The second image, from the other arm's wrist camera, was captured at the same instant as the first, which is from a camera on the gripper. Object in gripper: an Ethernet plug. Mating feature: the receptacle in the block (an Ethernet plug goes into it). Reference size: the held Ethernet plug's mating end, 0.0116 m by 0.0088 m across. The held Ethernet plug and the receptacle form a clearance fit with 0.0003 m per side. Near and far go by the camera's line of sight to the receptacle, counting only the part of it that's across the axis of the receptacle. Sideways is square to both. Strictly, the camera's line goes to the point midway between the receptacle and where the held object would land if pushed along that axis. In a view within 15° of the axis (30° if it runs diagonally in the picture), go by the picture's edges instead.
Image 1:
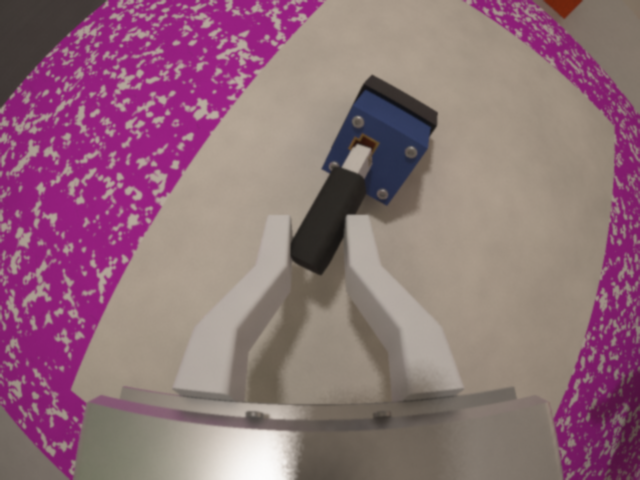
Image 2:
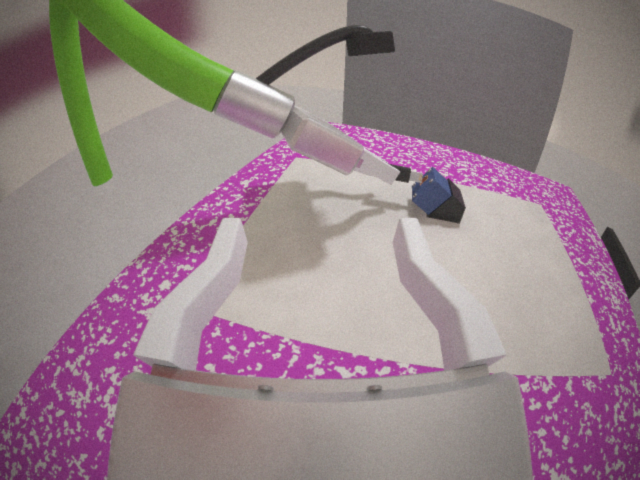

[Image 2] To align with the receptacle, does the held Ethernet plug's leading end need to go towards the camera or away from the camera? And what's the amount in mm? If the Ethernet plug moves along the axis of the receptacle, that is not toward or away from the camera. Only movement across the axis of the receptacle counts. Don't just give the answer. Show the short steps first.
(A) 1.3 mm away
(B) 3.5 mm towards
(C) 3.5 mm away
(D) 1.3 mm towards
Image 2: leading end at (421, 177), receptacle at (423, 180)
Image 1: leading end at (365, 153), receptacle at (364, 149)
Let g be the gap along the axis, d the offset away from image 2's camera, and s the offset downward in image 2
s ≈ -0.3 mm
In image 2 it looks 3.5 mm out along the axis: 0.93 g + 0.37 d = 3.5
In image 1 it looks 1.2 mm across the axis (right is positive): -0.96 d + 0.28 s = 1.2
Solving: g = 4.3 mm, d = -1.3 mm
Answer: A
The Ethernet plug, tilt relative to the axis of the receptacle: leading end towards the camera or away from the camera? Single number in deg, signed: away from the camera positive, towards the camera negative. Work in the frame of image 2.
-11
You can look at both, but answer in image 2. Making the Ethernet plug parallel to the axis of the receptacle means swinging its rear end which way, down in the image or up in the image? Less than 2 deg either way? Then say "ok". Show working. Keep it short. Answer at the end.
Leading end at (421, 177)
20 mm back along its center line: (405, 174)
If it were straight, that would be at (409, 167)
The difference has a component of 8.2 px down in the image
At about 0.83 px/mm, that's 8.2 / 0.83 = 9.9 mm
Its rear end leans asin(9.9 / 20) = 30° that way, so its leading end points up in the image
Answer: up
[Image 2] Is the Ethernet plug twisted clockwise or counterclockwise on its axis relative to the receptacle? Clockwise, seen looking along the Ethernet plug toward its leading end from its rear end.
counterclockwise
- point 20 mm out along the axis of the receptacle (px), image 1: (353, 169)
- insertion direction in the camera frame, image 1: [0.33, -0.64, 0.70]
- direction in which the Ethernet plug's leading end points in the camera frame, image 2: [0.97, 0.19, -0.16]
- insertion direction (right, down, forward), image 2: [0.81, 0.55, 0.21]
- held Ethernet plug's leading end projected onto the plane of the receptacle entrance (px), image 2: (424, 180)
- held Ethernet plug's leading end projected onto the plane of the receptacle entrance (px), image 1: (367, 149)
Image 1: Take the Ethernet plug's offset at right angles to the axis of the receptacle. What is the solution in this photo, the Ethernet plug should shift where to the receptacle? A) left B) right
A
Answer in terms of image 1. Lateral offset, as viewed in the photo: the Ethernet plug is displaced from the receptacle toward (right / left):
Right
